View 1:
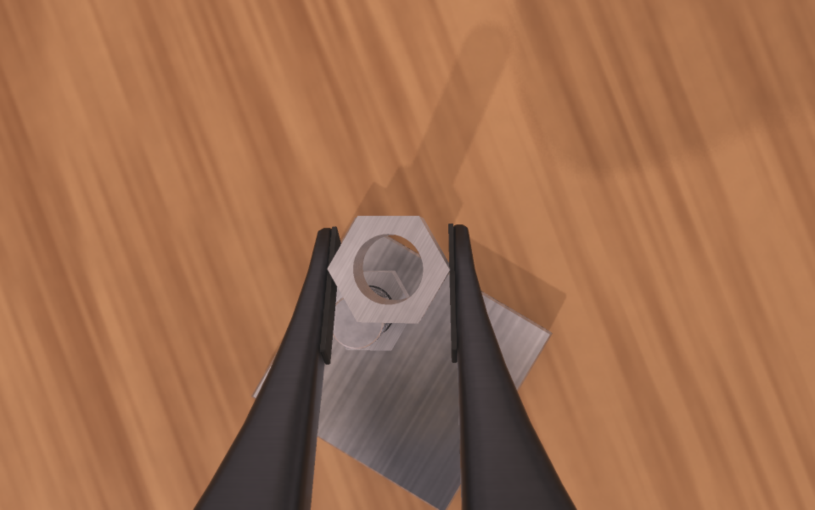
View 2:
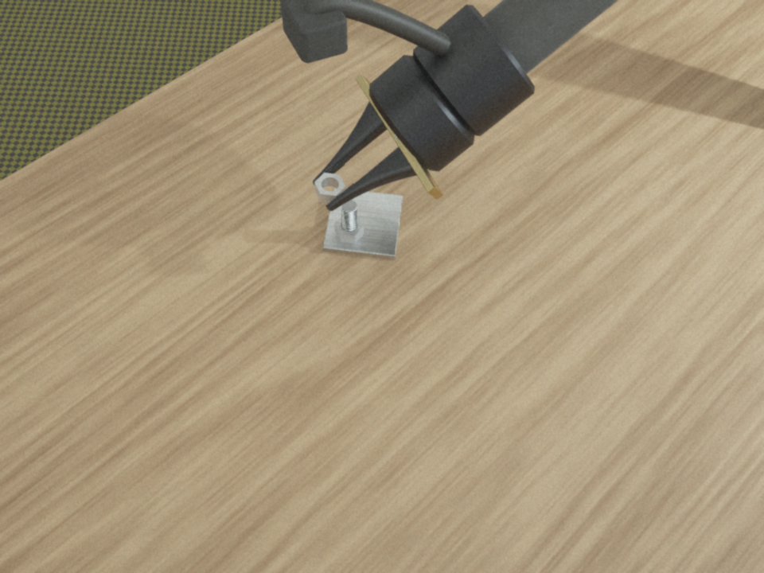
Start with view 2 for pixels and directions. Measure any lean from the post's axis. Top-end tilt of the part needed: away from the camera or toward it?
The top end needs tilting 2° away from the camera.

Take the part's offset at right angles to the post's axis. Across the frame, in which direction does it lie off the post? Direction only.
left

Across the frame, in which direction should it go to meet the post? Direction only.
right

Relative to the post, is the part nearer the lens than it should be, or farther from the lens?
Farther

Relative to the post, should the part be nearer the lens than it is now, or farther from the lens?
Nearer
